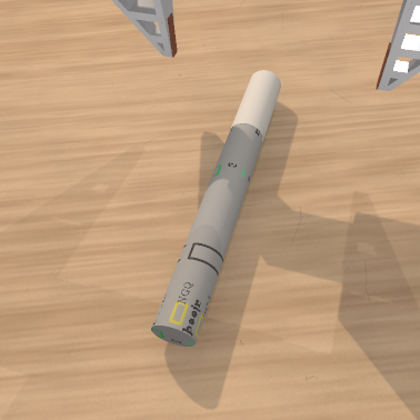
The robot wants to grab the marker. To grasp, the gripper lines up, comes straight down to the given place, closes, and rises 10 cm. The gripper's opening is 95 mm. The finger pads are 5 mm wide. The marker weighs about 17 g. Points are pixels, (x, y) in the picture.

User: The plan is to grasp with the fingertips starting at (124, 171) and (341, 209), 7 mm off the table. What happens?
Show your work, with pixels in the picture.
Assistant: Way in: clear.
The fingers overlap it by 9 mm from their tips.
Width at the pads: 15 mm
Once gripped, the pads press on it head-on.
Weight: about 17 g
Center of mass: (228, 184), 2 mm horizontally from the middle of where it's gripped
The pads can hold that.
Answer: It's held firmly, and lifts cleanly.
